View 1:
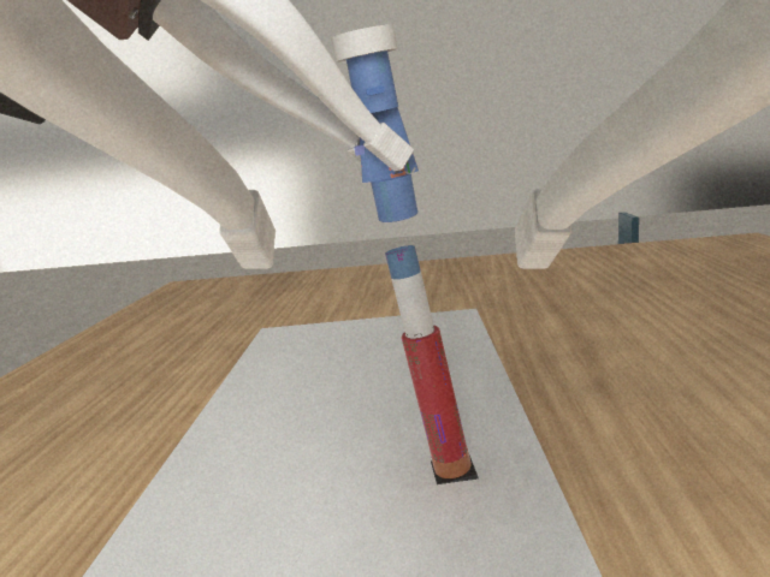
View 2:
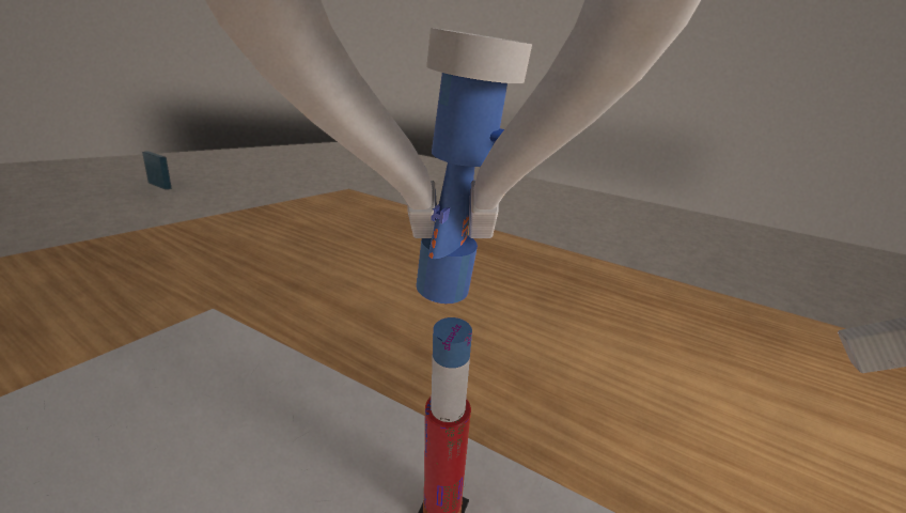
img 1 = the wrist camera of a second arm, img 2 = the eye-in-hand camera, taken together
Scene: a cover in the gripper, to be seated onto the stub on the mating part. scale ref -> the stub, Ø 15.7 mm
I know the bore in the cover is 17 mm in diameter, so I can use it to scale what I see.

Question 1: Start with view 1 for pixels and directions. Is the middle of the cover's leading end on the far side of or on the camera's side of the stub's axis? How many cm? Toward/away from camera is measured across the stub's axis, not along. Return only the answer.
far side, 0.7 cm
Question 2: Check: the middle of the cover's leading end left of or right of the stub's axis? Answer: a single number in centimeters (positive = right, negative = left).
0.3
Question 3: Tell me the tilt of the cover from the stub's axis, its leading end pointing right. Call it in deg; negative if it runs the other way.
-2
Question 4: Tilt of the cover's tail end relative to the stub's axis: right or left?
right
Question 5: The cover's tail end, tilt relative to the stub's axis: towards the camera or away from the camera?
towards
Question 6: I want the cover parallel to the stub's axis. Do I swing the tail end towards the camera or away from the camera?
away
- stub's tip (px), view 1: [400, 250]
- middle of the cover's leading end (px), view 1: [398, 216]
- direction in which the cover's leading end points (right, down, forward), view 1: [0.19, 0.91, 0.36]
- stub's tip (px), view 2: [452, 329]
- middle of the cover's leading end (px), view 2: [442, 288]
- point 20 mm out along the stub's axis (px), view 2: [455, 288]
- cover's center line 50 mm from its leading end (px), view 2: [461, 164]
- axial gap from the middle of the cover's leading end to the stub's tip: 1.6 cm
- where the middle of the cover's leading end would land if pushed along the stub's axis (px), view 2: [441, 319]
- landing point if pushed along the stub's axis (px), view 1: [405, 245]
